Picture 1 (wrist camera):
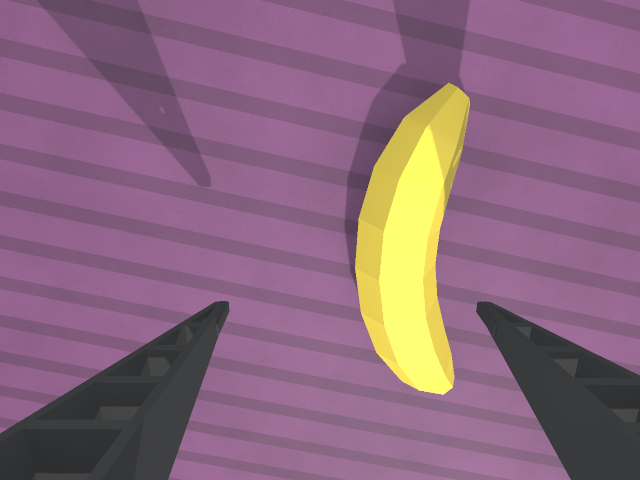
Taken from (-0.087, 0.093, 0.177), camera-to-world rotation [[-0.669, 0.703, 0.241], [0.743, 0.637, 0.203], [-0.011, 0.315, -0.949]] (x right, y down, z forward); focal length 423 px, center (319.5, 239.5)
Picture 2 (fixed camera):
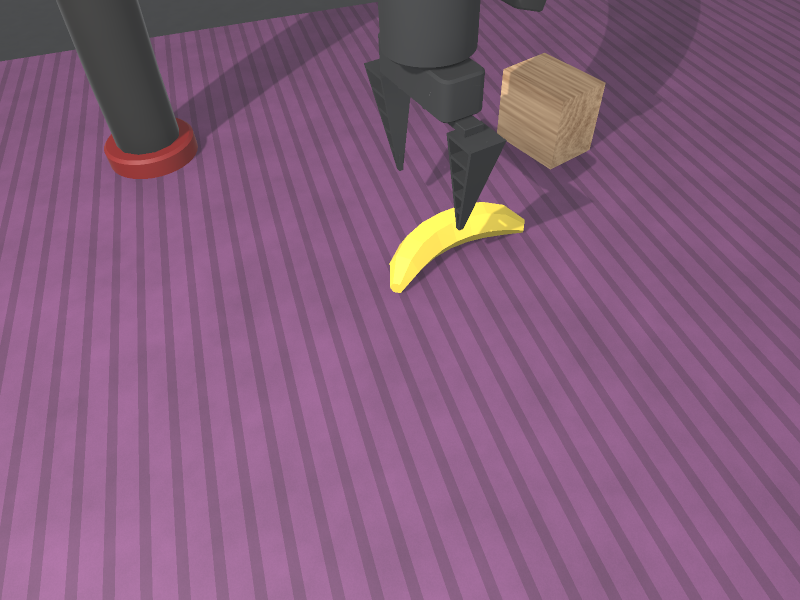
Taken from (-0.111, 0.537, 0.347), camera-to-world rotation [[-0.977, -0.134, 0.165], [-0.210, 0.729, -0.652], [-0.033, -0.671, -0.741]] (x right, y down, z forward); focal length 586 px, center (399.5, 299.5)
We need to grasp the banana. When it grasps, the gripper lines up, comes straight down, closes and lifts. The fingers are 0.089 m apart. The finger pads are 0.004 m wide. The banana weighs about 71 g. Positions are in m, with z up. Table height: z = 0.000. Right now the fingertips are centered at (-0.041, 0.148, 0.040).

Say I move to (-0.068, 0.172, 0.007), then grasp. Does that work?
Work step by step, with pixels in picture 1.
Open fingertips: (326, 262) and (534, 262)
Their height above the table: 0.007 m
Way in: clear.
The fingers overlap it by 0.021 m from their tips.
Width at the pads: 0.033 m
Once gripped, the pads press on it about 5° from head-on.
Weight: about 71 g
Center of mass: (408, 264), 0.006 m horizontally from the middle of where it's gripped
The pads can hold that.
Answer: Yes
